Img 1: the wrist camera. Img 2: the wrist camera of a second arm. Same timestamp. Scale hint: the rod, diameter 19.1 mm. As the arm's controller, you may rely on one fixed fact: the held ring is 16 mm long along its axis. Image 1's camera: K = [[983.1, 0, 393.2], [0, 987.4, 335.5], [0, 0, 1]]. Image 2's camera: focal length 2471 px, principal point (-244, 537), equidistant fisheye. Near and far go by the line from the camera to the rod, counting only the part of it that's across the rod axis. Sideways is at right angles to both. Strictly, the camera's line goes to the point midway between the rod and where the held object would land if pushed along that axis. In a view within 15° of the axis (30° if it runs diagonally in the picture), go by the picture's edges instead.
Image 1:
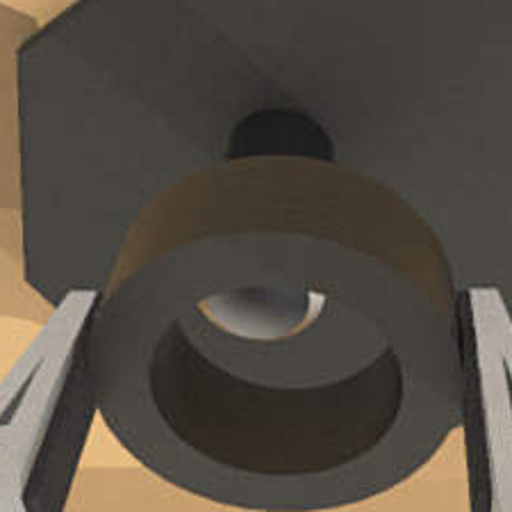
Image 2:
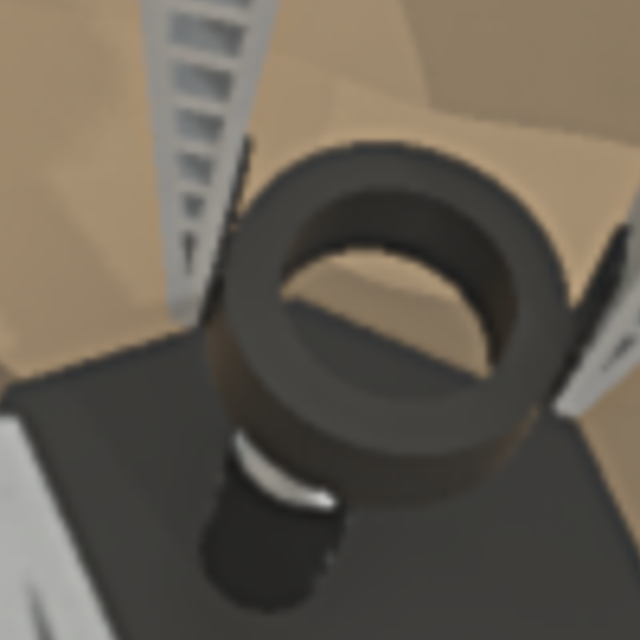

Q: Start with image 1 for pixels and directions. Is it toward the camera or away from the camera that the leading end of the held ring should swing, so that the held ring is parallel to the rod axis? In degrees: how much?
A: 0°

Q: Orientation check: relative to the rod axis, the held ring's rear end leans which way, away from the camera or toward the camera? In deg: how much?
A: 0°

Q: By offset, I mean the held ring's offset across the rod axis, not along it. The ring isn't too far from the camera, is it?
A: No, it isn't.

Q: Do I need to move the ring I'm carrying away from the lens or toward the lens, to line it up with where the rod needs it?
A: I need to move it away from the lens.

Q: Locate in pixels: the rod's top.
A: (257, 297)

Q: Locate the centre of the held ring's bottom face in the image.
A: (287, 304)

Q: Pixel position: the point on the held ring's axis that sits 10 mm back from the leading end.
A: (281, 353)

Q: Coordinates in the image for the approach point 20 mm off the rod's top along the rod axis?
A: (242, 391)

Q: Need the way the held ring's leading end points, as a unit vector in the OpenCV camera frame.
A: [-0.01, -0.63, 0.77]

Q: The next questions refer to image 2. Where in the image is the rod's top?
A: (310, 430)

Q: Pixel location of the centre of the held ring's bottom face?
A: (375, 354)

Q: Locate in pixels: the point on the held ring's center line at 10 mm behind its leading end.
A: (390, 317)

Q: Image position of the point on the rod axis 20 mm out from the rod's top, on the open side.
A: (336, 360)

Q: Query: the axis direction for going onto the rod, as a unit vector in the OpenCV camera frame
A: [0.04, 0.40, 0.92]

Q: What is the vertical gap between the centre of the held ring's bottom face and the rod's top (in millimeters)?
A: 11

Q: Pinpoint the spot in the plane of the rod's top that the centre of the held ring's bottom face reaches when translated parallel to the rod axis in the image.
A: (360, 392)

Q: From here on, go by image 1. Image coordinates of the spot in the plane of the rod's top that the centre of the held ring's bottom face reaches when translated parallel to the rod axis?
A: (293, 255)
